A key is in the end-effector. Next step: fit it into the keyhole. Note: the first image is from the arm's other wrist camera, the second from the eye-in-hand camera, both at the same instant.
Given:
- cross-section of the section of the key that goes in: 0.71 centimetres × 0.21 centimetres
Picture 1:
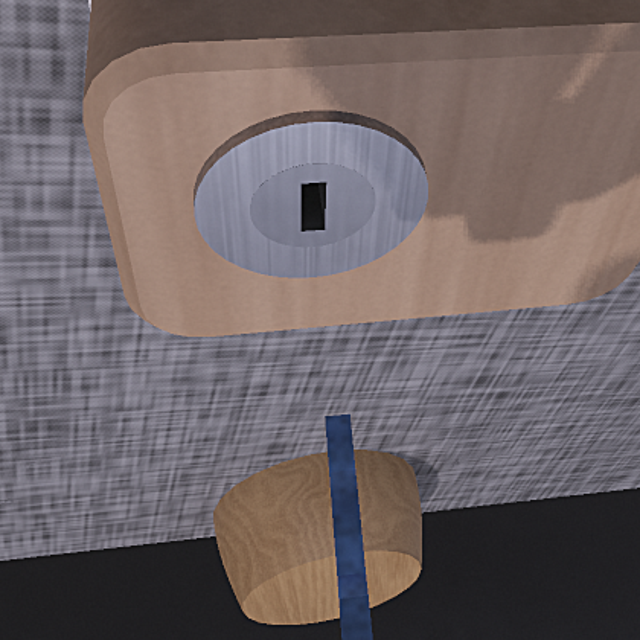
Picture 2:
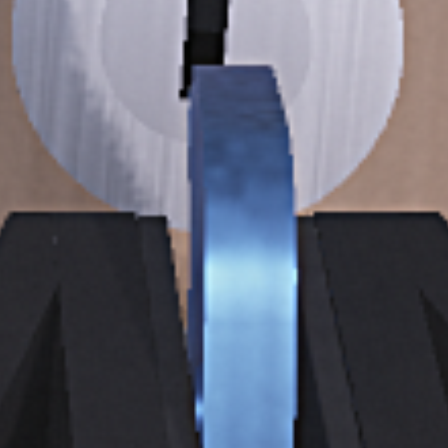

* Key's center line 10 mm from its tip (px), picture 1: [347, 534]
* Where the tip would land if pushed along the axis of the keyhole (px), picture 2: [212, 47]
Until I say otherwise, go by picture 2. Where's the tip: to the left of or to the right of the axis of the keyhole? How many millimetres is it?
0 mm
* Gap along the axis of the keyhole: 25 mm
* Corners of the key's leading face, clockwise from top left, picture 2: [187, 118], [229, 119], [228, 159], [187, 158]
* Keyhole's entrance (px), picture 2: [205, 41]
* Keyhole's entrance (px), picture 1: [313, 207]
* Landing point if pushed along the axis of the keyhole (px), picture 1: [308, 205]
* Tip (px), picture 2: [208, 139]
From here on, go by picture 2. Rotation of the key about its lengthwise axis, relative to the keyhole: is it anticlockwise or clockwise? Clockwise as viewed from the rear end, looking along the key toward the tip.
Anticlockwise
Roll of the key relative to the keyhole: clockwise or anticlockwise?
Anticlockwise
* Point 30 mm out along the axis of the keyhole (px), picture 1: [351, 479]
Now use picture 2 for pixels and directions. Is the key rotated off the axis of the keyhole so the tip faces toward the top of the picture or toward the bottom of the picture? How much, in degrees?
1° up
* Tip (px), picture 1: [337, 421]
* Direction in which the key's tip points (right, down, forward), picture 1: [-0.11, -0.74, 0.67]
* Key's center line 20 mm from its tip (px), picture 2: [222, 251]
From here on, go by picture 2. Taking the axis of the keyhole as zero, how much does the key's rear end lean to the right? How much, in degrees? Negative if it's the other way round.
2
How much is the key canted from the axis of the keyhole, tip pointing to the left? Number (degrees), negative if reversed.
2
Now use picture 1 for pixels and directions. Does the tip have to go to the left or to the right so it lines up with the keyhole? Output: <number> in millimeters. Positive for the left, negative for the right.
0
